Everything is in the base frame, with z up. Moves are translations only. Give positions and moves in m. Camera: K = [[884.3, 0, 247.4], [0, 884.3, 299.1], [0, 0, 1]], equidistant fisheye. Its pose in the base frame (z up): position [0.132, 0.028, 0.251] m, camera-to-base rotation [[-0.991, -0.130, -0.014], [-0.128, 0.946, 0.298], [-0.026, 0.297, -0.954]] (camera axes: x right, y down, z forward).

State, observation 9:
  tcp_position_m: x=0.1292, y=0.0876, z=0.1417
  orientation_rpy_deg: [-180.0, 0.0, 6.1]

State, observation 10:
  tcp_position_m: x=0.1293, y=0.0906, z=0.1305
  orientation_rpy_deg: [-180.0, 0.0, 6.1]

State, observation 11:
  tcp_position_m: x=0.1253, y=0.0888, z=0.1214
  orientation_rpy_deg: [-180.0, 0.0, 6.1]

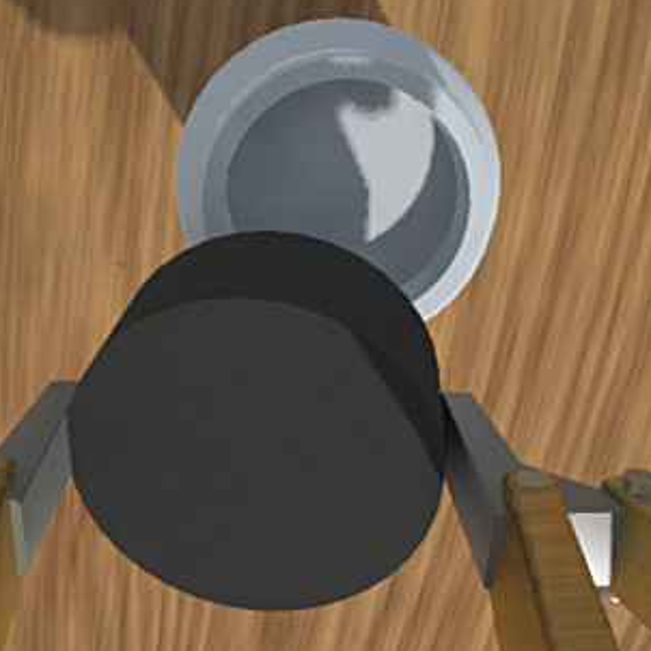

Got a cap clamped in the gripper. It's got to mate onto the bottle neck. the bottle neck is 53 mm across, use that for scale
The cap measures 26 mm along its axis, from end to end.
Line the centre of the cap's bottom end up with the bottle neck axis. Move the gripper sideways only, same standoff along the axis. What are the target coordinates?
x=0.1165, y=0.0574, z=0.1214

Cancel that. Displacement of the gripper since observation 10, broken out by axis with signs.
x=-0.0040, y=-0.0018, z=-0.0091
